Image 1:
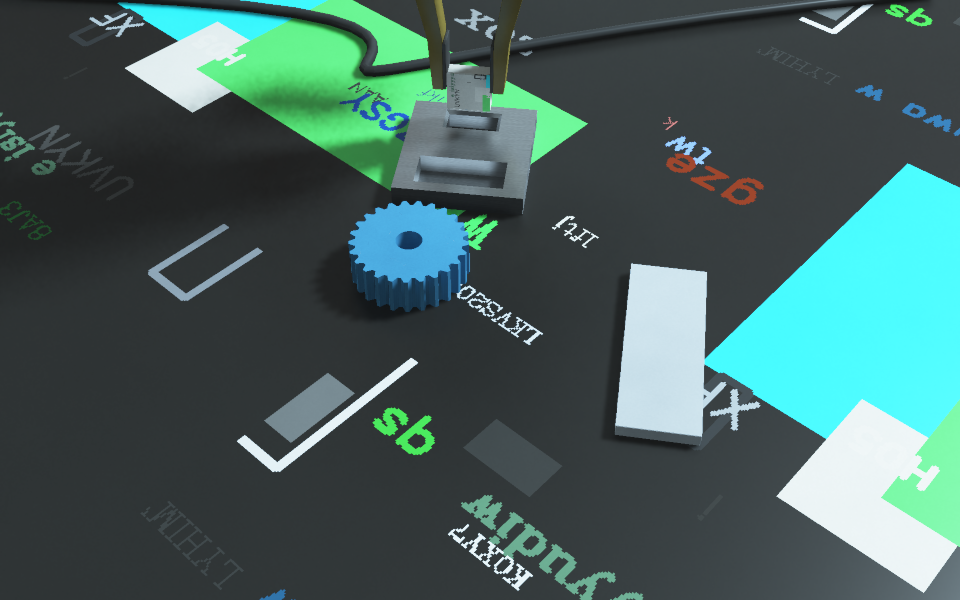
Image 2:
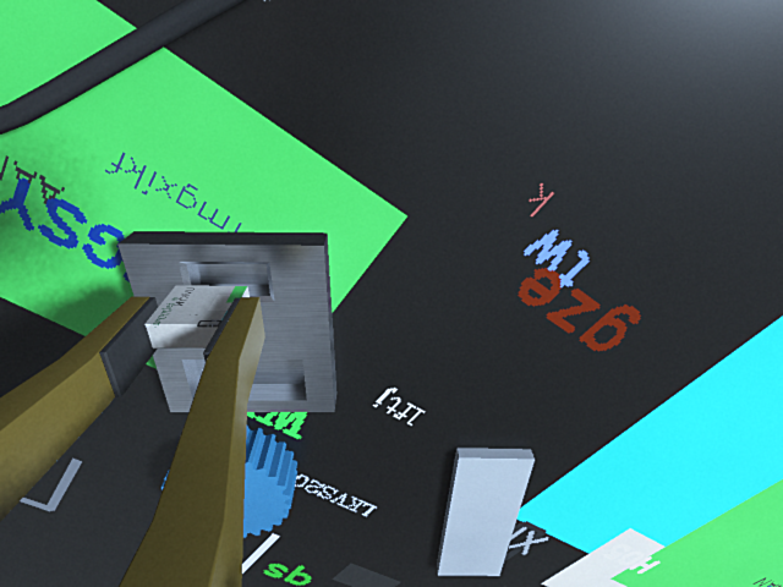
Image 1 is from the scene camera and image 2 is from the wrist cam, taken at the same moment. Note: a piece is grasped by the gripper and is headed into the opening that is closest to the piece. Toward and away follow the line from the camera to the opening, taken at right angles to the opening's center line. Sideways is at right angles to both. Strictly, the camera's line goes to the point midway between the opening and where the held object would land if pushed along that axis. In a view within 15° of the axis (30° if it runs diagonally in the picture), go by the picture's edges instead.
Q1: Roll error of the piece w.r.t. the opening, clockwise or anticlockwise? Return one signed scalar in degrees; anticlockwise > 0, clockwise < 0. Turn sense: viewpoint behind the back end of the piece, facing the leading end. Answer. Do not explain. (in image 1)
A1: 0.0
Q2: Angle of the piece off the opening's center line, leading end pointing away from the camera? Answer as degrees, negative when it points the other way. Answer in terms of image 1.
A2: 0.0
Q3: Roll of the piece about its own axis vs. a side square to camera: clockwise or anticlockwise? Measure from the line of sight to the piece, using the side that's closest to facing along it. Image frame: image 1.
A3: clockwise
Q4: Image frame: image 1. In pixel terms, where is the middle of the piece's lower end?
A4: (469, 106)
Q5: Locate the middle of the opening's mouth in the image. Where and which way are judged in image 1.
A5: (472, 120)
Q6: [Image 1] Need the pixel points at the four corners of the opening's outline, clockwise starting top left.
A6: (449, 111), (498, 115), (495, 129), (445, 125)
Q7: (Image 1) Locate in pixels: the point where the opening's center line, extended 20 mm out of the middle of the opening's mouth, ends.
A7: (472, 85)
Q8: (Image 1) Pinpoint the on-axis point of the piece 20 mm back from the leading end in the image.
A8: (469, 69)
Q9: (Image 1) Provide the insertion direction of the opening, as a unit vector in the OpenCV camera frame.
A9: [0.00, 0.70, 0.71]
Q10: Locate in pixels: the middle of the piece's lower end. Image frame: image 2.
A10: (214, 296)
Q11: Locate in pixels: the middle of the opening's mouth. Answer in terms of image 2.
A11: (227, 282)
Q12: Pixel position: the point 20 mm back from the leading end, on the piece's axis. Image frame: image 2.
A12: (188, 337)
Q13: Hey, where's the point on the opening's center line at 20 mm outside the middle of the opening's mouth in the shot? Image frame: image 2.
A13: (205, 319)
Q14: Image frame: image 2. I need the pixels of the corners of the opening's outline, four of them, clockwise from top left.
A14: (184, 266), (265, 266), (269, 298), (191, 297)
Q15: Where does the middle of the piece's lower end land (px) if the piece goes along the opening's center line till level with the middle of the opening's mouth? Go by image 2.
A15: (223, 282)
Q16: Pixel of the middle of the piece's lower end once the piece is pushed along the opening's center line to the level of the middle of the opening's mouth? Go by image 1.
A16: (469, 120)
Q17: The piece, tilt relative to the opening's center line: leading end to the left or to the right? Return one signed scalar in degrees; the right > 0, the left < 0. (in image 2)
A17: -0.1
